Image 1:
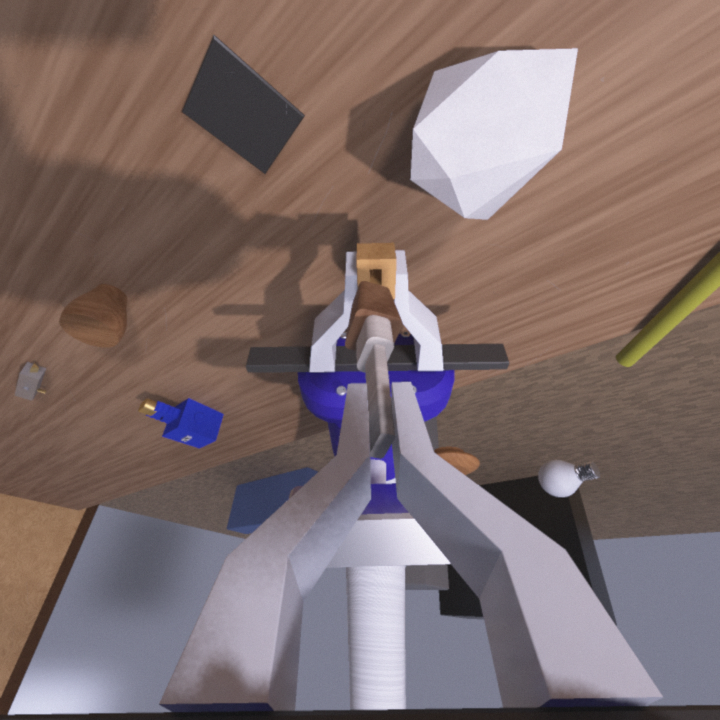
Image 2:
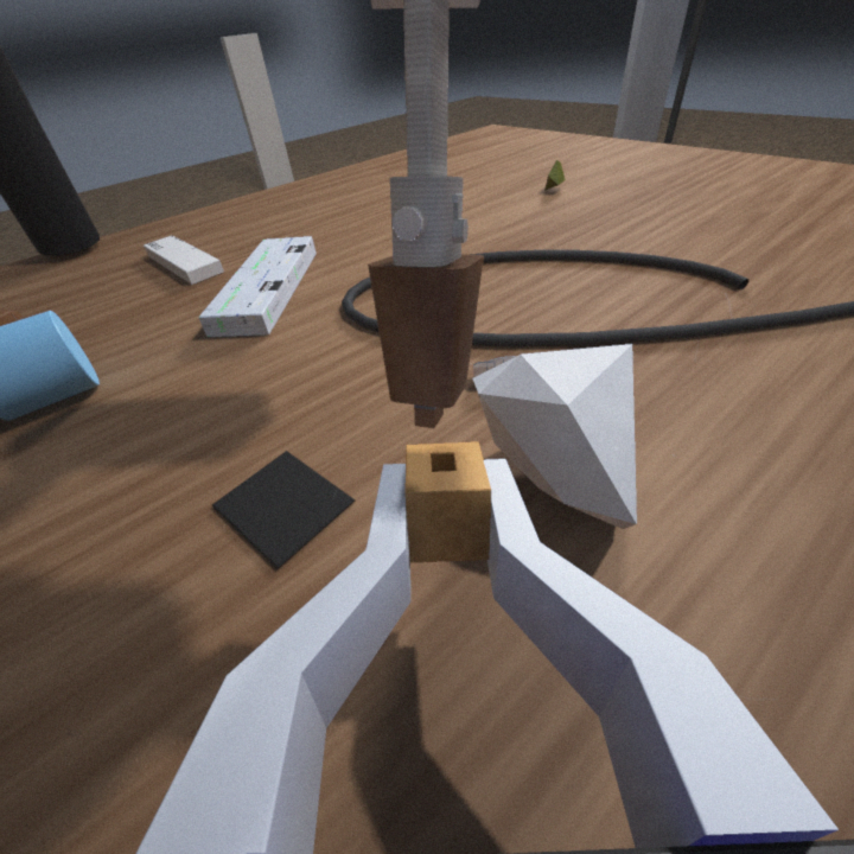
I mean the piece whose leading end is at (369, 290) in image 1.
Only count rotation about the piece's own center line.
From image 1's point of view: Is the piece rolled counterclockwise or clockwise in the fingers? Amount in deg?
clockwise, 19.5°
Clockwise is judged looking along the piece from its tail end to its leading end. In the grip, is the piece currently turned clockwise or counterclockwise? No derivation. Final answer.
clockwise
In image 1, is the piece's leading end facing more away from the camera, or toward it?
away
